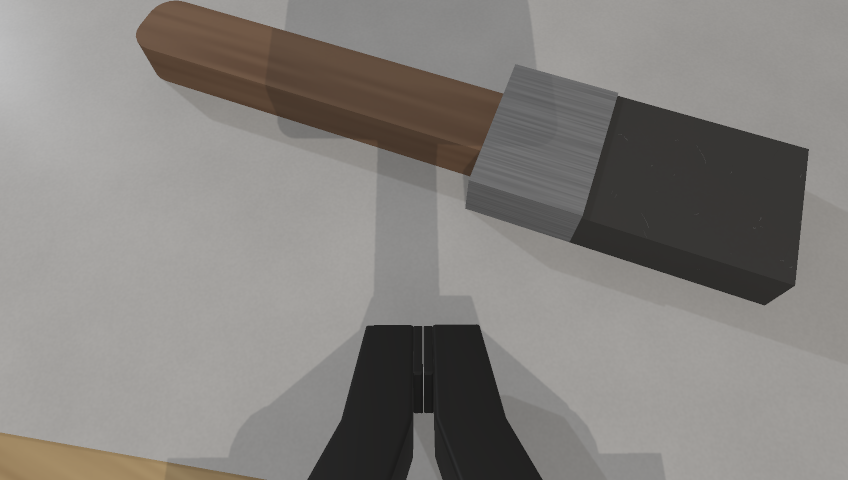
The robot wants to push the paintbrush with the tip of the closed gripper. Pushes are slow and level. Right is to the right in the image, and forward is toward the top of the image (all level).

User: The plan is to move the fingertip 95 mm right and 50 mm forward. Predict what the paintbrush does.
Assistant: It slides, and turns counterclockwise by about 25° (seen from above).

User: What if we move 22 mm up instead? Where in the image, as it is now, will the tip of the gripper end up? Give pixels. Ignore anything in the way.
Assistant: (422, 307)
